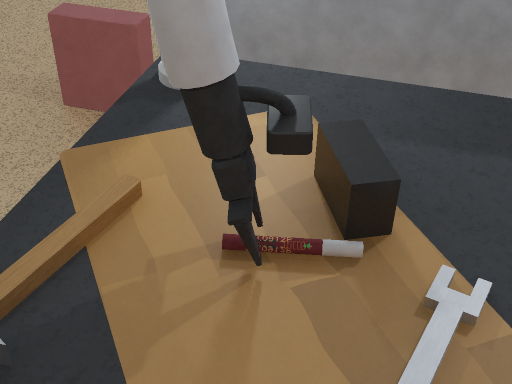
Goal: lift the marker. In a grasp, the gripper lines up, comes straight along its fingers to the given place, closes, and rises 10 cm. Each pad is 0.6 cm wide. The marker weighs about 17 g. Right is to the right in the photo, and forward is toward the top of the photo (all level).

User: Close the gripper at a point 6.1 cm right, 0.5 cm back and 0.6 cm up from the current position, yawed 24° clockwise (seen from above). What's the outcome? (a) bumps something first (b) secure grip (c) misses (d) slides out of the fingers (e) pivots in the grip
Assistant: d
